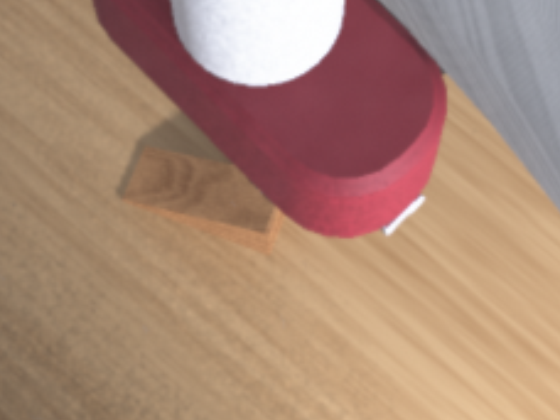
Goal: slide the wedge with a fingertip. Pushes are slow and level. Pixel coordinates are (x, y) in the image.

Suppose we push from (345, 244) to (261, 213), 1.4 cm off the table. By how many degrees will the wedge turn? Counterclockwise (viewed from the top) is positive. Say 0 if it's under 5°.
0
